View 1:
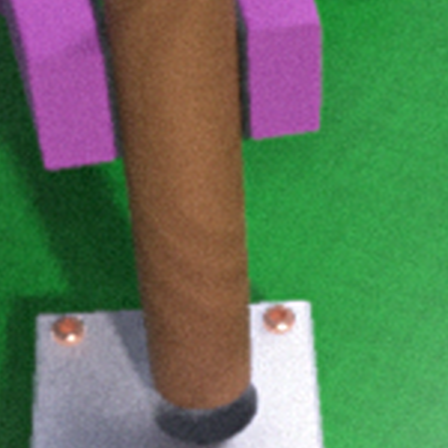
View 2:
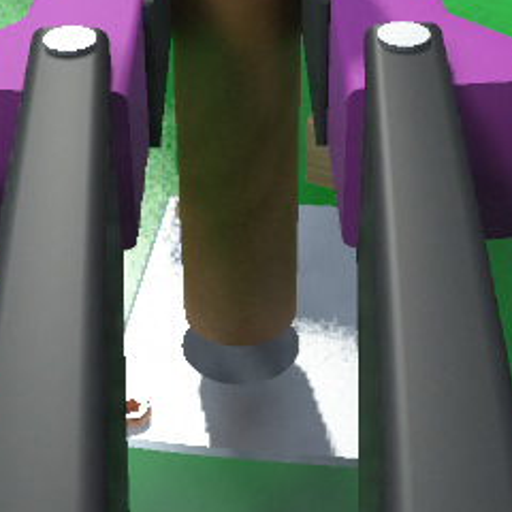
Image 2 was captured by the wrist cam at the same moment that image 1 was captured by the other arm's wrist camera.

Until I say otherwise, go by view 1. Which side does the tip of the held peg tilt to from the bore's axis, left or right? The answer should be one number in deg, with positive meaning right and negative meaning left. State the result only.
0
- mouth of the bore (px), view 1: (204, 402)
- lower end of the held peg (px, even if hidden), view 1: (201, 375)
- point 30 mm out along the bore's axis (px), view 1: (192, 267)
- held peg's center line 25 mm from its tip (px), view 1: (191, 260)
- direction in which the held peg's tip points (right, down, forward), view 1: [0.02, 0.60, 0.80]
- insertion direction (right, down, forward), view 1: [0.02, 0.60, 0.80]
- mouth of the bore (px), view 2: (240, 344)
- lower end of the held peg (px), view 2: (240, 314)
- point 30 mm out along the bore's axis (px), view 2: (238, 186)
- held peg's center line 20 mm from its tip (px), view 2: (238, 208)
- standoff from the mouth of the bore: 6 mm
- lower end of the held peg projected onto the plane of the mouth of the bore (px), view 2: (240, 344)
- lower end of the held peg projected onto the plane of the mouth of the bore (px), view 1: (204, 401)
